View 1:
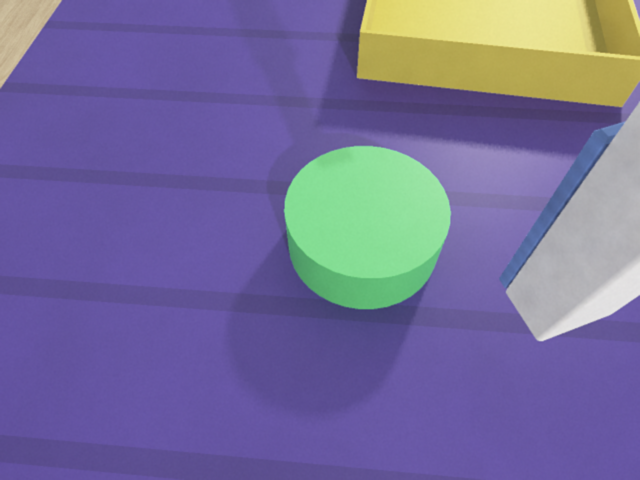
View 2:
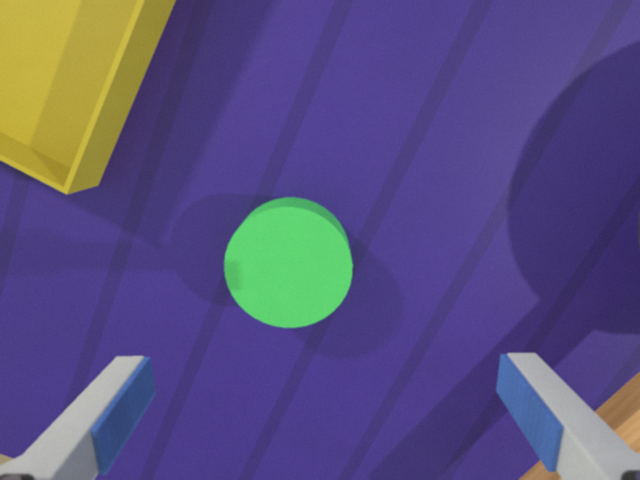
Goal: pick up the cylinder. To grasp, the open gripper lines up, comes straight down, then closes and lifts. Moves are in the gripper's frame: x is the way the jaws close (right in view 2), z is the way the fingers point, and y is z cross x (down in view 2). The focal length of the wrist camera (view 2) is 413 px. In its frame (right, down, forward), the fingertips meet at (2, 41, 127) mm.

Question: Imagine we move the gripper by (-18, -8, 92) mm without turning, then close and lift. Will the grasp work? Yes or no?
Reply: Yes

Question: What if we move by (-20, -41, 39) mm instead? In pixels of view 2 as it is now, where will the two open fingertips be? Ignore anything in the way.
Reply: (128, 219) and (413, 216)

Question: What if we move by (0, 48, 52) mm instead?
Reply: (211, 398) and (440, 396)

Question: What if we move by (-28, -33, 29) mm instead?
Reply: (96, 246) and (394, 243)

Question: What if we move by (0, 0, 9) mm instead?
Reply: (164, 359) and (486, 356)
